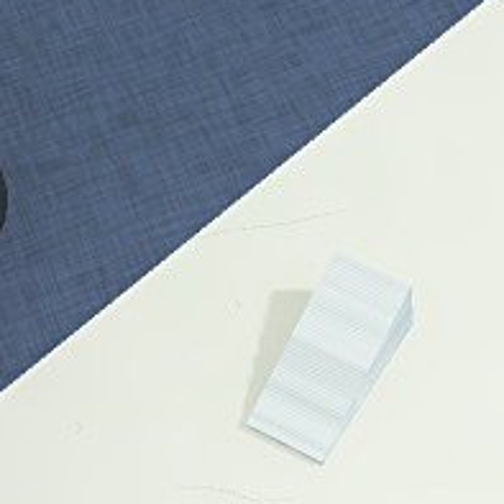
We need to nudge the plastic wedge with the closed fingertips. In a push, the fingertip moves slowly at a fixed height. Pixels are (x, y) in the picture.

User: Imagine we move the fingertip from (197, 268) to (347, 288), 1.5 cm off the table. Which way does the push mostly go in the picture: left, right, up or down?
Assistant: right

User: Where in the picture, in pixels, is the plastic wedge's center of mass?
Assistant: (342, 344)

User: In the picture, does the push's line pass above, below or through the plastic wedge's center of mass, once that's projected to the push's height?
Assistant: Above it

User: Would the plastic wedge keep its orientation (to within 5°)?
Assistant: No
